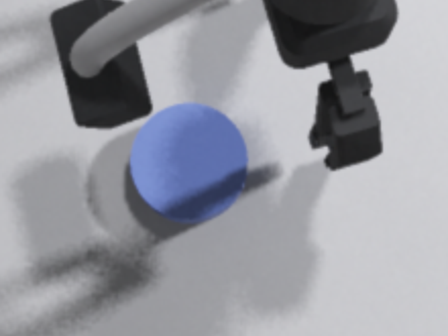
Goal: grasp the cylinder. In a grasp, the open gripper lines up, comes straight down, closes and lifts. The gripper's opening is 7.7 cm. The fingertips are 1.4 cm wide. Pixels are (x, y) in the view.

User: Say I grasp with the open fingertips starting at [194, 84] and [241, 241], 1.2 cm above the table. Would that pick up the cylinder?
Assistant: Yes
